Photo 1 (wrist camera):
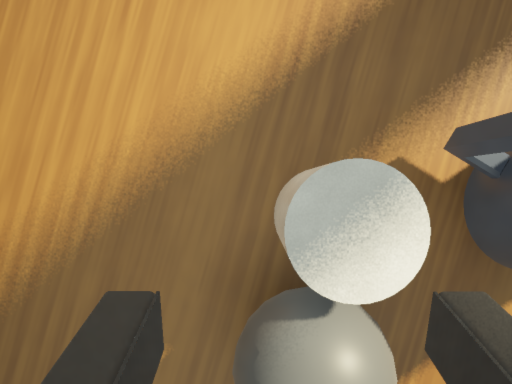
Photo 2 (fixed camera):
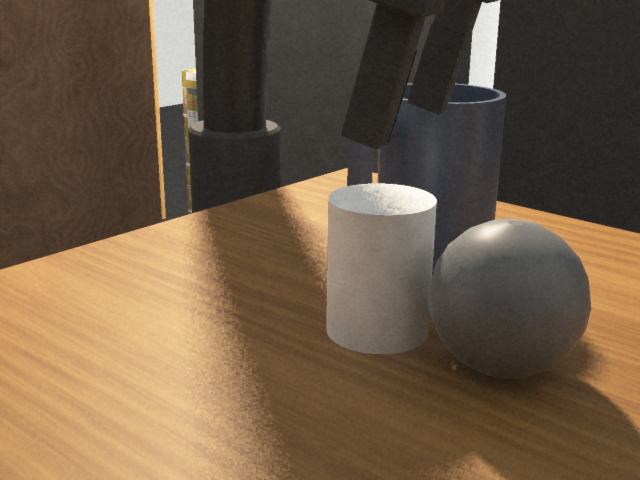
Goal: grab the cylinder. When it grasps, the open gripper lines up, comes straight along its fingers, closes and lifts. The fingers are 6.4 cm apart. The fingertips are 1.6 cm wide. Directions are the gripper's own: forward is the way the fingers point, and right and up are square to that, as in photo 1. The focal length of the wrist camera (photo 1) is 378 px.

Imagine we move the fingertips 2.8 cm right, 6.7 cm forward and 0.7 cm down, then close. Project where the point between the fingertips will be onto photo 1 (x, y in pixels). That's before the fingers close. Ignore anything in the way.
(344, 239)

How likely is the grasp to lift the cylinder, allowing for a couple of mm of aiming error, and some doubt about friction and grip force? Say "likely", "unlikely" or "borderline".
likely

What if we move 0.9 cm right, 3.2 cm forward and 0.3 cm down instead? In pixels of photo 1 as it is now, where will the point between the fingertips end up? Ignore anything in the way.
(312, 267)

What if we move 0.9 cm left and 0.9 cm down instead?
(258, 352)

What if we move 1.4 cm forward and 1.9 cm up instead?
(292, 224)

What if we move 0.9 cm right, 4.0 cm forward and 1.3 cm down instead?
(309, 284)

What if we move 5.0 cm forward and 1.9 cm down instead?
(280, 285)
